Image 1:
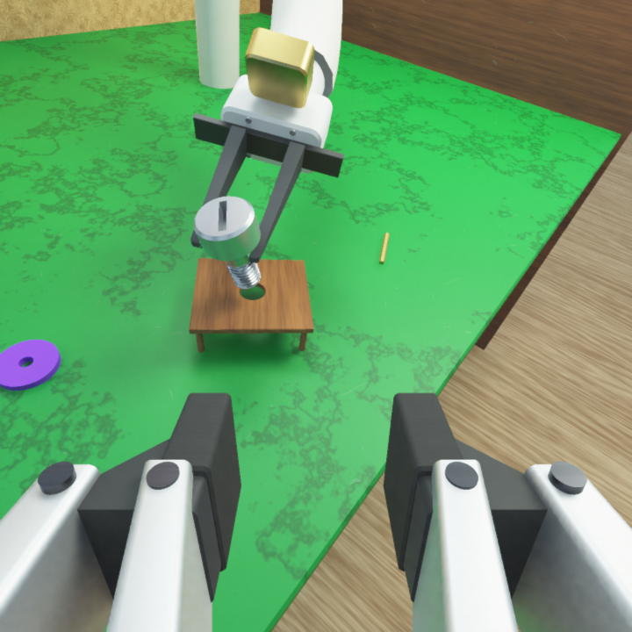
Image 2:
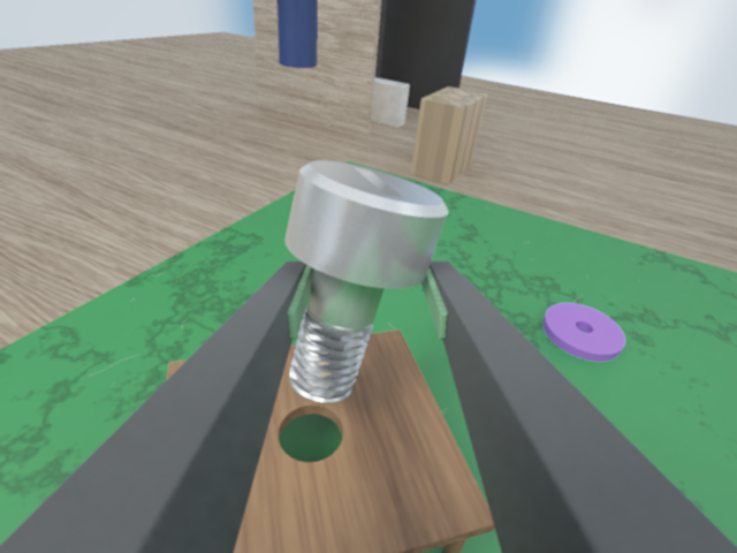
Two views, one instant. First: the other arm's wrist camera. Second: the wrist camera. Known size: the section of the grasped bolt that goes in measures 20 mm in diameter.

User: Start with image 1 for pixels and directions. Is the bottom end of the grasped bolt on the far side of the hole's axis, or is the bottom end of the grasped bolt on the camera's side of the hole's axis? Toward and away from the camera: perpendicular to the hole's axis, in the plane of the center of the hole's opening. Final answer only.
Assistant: Camera's side

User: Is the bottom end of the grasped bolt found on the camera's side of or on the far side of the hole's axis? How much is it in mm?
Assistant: 4.8 mm to the camera's side

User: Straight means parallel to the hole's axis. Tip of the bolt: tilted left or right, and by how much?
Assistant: Right by 14°

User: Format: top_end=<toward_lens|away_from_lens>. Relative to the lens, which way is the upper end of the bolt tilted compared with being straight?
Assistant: top_end=toward_lens

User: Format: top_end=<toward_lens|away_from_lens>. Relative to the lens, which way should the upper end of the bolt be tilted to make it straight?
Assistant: top_end=away_from_lens

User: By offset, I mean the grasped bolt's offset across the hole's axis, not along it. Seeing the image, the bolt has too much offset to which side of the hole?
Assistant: The left

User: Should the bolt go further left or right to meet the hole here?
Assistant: right

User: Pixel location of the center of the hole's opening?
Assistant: (252, 290)

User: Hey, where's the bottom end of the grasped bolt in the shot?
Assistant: (247, 279)

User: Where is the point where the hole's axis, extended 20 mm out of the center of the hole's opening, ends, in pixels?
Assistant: (252, 271)

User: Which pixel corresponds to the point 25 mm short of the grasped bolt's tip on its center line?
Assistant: (238, 256)

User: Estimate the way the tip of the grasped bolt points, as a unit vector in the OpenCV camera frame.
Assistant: [0.11, 0.55, 0.83]

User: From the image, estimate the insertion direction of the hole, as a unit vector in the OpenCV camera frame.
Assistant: [-0.11, 0.68, 0.72]

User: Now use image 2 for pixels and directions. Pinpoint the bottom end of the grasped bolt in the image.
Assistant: (320, 382)

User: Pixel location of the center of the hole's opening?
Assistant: (311, 432)

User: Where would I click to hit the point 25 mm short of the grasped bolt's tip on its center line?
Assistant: (340, 310)

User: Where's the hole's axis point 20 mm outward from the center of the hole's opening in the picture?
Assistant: (311, 389)

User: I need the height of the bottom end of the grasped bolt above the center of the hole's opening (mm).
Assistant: 16.5

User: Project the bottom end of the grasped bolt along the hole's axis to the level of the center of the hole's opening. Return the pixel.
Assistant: (319, 417)

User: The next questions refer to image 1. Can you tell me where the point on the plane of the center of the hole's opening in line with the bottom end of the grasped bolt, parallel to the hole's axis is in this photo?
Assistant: (247, 295)
